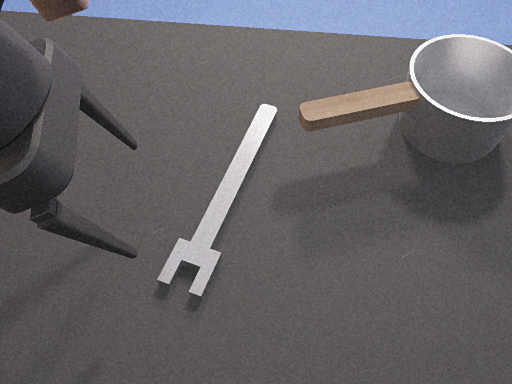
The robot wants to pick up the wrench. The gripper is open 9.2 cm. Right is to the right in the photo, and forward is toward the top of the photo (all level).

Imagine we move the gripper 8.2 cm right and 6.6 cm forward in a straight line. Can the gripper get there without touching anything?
Yes.
